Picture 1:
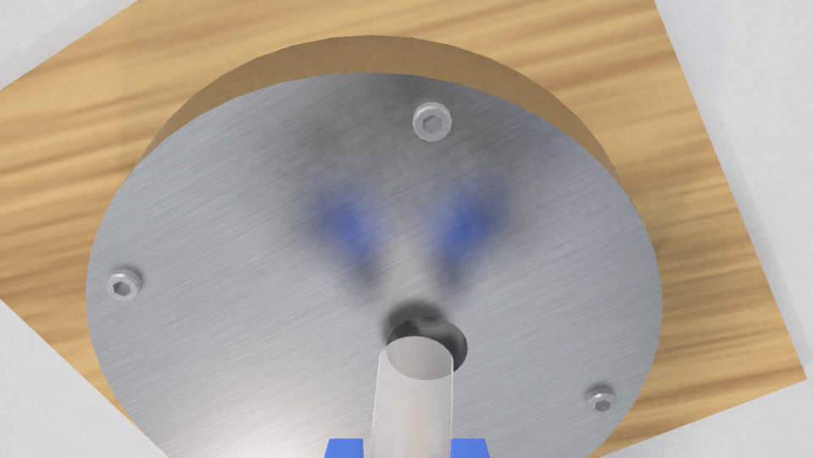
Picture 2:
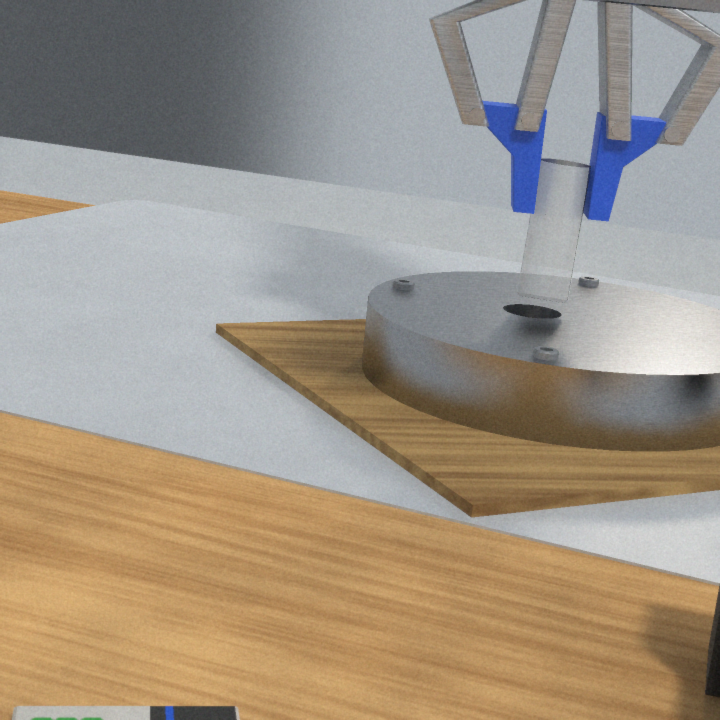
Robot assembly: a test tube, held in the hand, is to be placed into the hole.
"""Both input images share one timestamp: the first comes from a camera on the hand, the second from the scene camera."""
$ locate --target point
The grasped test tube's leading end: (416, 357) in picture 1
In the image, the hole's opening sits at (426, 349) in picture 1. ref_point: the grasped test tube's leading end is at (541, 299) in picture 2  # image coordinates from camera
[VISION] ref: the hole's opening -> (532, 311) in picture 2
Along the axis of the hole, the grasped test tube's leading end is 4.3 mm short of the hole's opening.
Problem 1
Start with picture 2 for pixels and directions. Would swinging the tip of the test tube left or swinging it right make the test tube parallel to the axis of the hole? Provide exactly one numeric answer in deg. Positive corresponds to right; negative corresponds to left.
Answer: 2
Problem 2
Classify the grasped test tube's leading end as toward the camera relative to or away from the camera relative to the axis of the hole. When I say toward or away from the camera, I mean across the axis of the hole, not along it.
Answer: toward
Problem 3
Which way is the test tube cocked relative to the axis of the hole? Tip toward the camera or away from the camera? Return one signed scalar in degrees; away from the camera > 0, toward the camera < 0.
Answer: -12
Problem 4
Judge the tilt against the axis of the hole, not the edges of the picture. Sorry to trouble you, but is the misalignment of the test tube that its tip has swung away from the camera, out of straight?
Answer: No
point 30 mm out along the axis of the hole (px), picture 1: (430, 457)
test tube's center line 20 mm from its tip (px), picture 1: (411, 441)
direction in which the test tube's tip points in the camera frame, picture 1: [0.06, -0.68, 0.73]
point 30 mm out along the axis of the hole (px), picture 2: (544, 213)
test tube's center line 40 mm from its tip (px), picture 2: (564, 167)
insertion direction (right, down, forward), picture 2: [-0.09, 0.96, 0.26]
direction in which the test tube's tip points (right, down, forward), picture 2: [-0.16, 0.98, 0.07]
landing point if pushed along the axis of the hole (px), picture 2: (540, 313)
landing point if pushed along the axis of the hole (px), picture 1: (416, 344)
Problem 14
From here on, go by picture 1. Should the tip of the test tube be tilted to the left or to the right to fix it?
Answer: The tip should be tilted to the left.
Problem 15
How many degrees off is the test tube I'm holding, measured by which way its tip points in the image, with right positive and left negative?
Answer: 4°
